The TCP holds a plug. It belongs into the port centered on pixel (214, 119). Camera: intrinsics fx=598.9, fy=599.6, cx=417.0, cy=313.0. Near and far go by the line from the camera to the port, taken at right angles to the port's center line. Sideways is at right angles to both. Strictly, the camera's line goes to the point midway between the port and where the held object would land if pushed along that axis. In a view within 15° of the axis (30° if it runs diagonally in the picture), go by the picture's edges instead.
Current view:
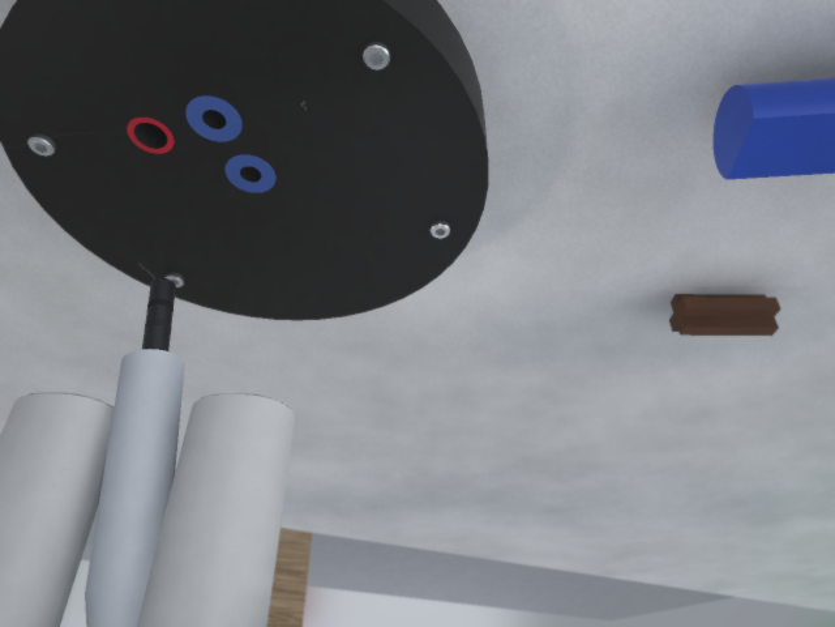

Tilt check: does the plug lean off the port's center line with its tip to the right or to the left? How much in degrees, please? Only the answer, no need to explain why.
left, 8°
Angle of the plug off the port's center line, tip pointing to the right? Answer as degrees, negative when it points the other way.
-8
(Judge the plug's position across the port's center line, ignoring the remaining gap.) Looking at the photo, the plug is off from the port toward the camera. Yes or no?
No
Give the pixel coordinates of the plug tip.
(163, 282)
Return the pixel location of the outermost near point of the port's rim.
(217, 110)
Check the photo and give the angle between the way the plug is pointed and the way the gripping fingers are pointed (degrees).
8°
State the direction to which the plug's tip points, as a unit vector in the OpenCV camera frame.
[-0.13, -0.83, 0.54]
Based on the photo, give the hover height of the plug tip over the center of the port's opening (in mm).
33.3 mm
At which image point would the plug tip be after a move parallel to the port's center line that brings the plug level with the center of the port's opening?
(210, 139)
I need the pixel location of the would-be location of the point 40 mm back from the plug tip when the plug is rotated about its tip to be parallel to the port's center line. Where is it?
(72, 562)
